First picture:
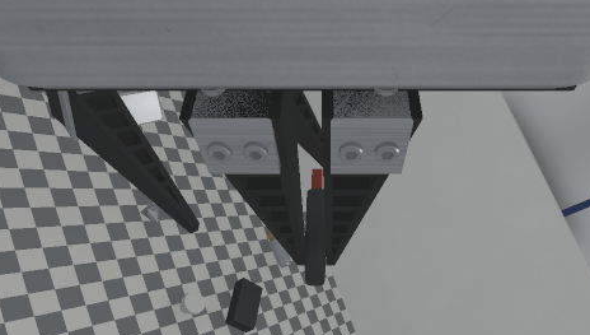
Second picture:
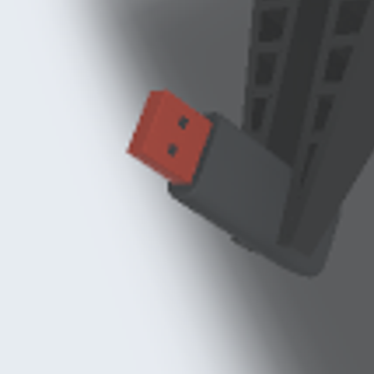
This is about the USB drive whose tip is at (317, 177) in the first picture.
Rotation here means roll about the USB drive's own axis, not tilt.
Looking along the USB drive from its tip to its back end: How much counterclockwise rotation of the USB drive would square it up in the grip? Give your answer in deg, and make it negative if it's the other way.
-1.5
